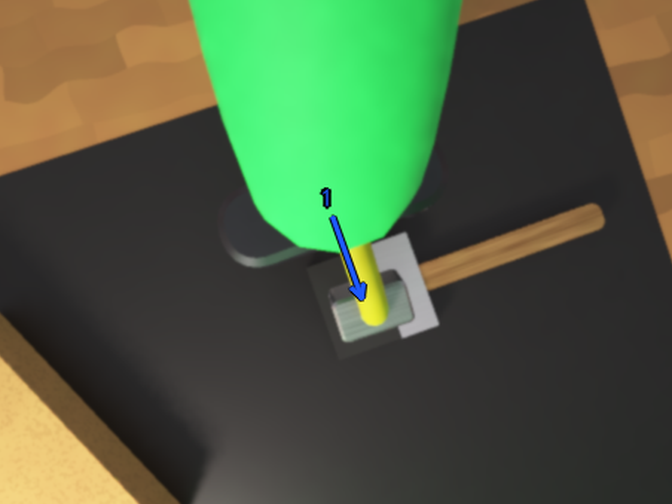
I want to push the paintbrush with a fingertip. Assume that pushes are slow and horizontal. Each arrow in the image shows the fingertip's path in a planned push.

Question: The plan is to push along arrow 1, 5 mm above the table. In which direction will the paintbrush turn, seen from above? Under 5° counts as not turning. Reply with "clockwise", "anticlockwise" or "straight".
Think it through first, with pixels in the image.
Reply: The push goes from (333, 217) to (361, 297).
In the image, it goes mostly down.
The center of mass is at (421, 278).
The push's line passes left of the center of mass.
Pushing down, left of the center of mass, turns it counterclockwise.
Answer: anticlockwise
